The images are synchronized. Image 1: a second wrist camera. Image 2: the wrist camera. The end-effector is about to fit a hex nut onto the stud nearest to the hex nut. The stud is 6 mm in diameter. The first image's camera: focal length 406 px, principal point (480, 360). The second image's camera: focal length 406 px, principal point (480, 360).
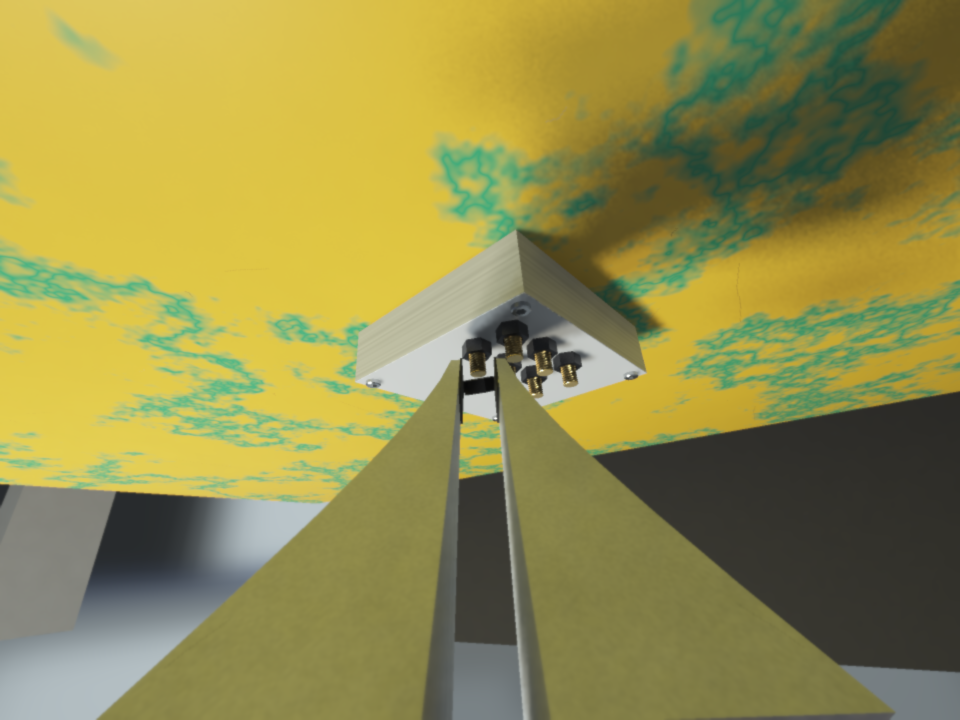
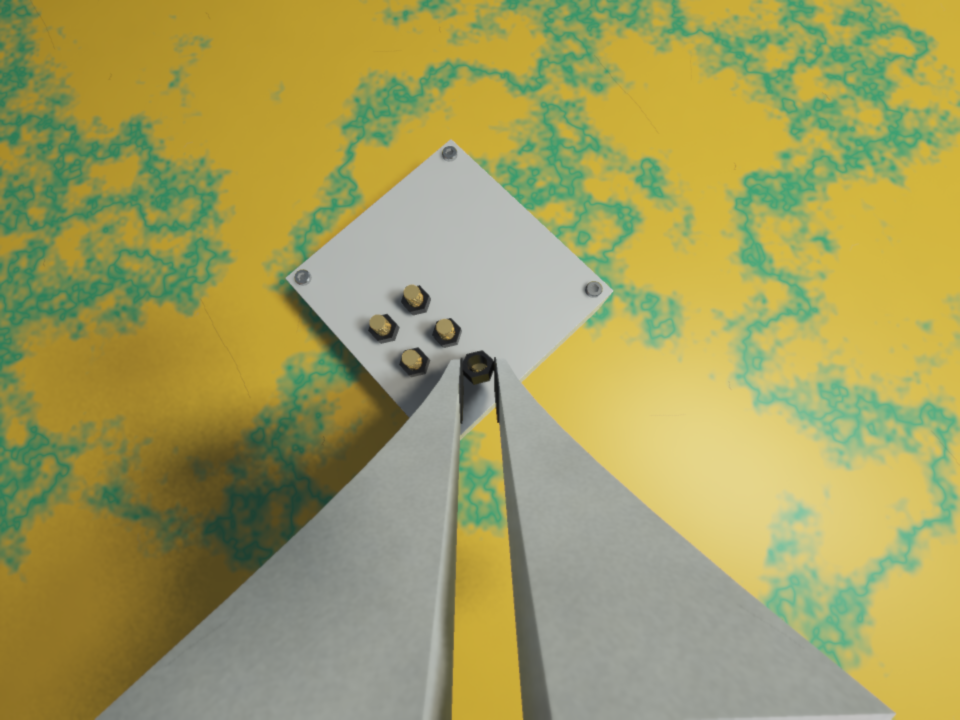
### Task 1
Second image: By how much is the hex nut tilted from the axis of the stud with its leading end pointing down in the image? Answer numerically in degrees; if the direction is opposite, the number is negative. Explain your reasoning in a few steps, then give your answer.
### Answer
Leading end at (479, 371)
10 mm back along its center line: (474, 355)
If it were straight, that would be at (478, 366)
The difference has a component of 11.9 px up in the image
At about 3.11 px/mm, that's 11.9 / 3.11 = 3.8 mm
Its back end leans asin(3.8 / 10) = 22° that way, so its leading end points down in the image
Answer: 22

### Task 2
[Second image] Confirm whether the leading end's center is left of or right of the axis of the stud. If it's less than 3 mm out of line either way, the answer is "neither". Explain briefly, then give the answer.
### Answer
Leading end at (479, 371), stud at (478, 362)
Gap along the axis ≈ 3.0 mm
Pushed straight on, it lands at (479, 373)
Its miss has a component of 1.0 px right
Scale that way ≈ 2.88 px/mm
Offset = 1.0 / 2.88 = 0.3 mm
Answer: neither

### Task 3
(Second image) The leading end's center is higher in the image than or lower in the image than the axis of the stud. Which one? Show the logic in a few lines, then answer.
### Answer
Leading end at (479, 371), stud at (478, 362)
Gap along the axis ≈ 3.0 mm
Pushed straight on, it lands at (479, 373)
Its miss has a component of 10.8 px down in the image
Scale that way ≈ 2.84 px/mm
Offset = 10.8 / 2.84 = 3.8 mm
Answer: Lower

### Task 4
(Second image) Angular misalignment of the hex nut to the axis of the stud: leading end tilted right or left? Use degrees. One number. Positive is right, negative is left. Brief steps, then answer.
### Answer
Leading end at (479, 371)
10 mm back along its center line: (474, 355)
If it were straight, that would be at (478, 366)
The difference has a component of 3.5 px left
At about 3.16 px/mm, that's 3.5 / 3.16 = 1.1 mm
Its back end leans asin(1.1 / 10) = 6° that way, so its leading end points right
Answer: 6

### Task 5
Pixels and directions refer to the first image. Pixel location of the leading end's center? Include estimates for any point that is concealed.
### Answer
(478, 378)

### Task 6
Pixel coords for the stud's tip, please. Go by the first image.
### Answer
(478, 374)

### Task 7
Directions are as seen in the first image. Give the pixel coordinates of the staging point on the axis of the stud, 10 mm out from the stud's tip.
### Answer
(480, 401)

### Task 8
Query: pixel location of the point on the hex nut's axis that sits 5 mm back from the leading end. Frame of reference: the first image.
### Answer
(480, 392)

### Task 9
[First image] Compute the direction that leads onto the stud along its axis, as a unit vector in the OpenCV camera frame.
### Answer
[-0.06, -0.90, 0.43]

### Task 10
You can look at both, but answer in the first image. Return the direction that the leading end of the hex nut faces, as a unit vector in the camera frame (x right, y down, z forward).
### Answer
[-0.16, -0.99, 0.04]

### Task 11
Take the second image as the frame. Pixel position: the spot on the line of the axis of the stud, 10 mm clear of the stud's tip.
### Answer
(477, 356)

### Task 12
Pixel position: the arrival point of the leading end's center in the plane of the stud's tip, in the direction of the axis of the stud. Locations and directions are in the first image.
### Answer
(477, 370)

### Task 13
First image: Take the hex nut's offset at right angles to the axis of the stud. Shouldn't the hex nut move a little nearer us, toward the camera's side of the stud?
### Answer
No

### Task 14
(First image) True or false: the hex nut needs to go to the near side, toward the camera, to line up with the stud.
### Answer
False
